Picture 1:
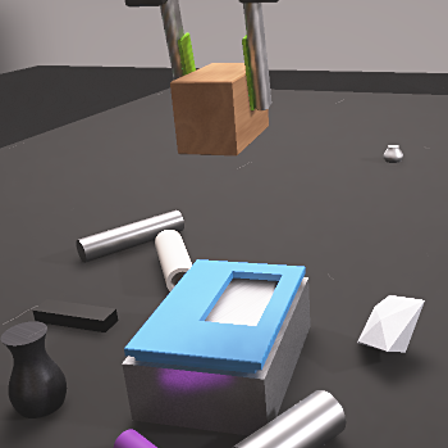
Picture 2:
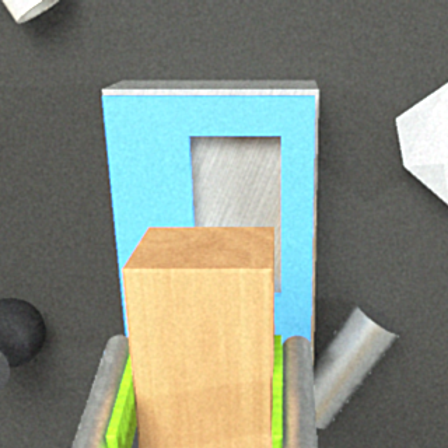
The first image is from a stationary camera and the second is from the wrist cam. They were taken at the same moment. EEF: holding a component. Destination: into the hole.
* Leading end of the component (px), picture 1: (226, 139)
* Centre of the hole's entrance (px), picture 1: (243, 296)
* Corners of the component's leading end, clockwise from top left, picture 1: (179, 154), (218, 126), (267, 127), (236, 155)
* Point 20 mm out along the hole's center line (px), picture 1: (240, 261)
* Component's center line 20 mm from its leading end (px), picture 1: (223, 95)
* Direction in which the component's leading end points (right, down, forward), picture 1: [0.04, 0.92, 0.39]
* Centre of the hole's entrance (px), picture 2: (237, 220)
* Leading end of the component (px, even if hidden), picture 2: (216, 335)
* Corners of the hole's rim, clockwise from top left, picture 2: (188, 135), (281, 135), (281, 296), (196, 296)
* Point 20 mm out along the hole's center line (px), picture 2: (233, 236)
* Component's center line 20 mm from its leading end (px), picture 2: (208, 373)
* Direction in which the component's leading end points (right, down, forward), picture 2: [0.00, -0.43, 0.90]
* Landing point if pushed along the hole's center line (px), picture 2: (237, 235)
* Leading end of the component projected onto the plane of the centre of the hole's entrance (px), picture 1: (240, 300)

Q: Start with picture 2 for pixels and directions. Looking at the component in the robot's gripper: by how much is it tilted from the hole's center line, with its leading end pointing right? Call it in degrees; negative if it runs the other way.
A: 0

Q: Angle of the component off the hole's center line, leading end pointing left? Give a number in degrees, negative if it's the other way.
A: 0

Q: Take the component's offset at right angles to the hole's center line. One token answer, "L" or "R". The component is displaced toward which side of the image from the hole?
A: R

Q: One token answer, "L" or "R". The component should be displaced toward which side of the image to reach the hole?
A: L

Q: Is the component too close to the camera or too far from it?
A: Too far

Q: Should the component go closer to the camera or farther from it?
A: Closer

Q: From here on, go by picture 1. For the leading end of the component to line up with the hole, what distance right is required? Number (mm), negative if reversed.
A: 1.6

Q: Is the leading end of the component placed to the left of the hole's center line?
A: Yes

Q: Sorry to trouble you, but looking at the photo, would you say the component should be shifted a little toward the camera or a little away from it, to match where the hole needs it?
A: away

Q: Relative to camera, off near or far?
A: Near
